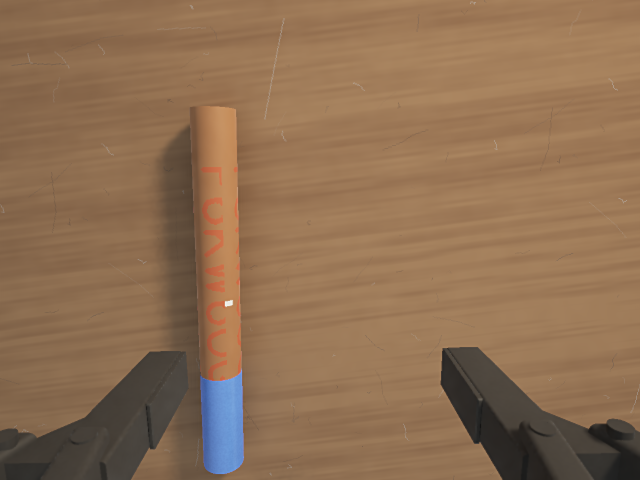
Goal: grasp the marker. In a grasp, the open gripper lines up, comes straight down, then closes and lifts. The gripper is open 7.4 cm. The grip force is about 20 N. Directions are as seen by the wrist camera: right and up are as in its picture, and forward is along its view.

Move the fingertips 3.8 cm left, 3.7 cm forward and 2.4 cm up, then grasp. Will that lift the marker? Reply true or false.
true

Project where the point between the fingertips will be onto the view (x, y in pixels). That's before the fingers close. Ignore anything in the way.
(216, 274)
